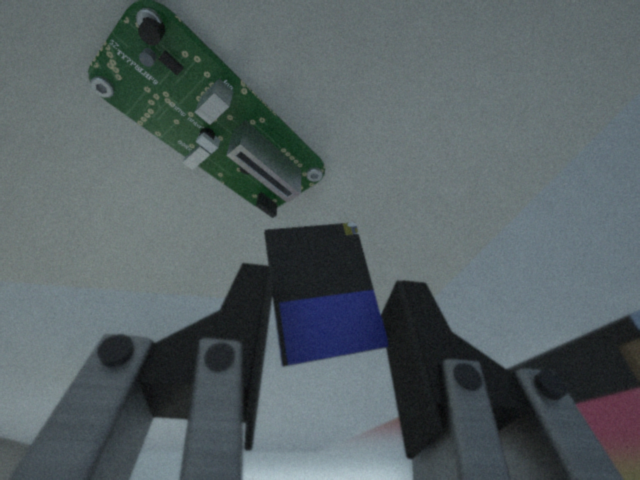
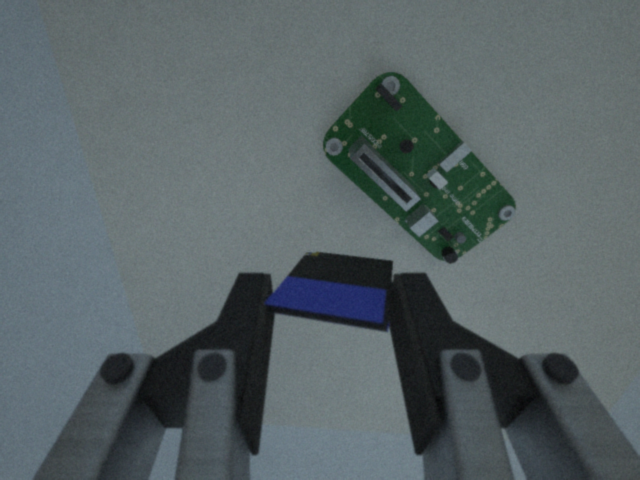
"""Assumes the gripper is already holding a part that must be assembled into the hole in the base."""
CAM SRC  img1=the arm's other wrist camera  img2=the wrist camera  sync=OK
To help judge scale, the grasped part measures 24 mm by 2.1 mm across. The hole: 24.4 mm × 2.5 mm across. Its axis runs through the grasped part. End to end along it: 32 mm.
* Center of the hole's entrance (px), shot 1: (266, 176)
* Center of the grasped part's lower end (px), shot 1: (310, 227)
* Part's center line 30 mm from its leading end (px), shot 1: (335, 347)
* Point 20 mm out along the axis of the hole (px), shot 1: (260, 220)
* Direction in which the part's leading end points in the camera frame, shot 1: [-0.18, -0.89, 0.42]
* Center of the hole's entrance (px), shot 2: (386, 179)
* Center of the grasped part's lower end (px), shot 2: (349, 258)
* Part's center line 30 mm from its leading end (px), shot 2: (326, 312)
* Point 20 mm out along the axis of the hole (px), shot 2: (396, 201)
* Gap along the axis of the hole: 31.8 mm
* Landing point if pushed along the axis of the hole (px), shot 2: (345, 211)
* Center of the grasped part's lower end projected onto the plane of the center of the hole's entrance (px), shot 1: (310, 150)
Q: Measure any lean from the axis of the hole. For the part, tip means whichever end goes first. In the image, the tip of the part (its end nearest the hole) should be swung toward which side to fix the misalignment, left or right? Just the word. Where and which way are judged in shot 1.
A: right
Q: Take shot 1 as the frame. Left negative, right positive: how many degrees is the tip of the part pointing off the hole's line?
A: -11°
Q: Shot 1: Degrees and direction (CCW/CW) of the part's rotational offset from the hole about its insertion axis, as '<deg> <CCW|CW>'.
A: 42 CCW
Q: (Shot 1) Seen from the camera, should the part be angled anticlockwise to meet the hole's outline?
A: No
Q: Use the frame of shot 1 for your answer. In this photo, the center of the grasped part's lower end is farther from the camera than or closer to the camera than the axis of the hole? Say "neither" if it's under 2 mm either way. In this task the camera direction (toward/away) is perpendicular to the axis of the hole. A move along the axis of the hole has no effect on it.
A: Closer
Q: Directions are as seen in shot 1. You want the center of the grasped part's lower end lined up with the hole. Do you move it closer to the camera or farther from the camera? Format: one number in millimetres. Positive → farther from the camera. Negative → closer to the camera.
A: +12.2
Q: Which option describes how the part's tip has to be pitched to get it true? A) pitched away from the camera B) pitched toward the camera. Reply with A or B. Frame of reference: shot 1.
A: A
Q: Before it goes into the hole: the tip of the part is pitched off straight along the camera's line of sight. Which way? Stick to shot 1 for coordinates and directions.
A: Toward the lens
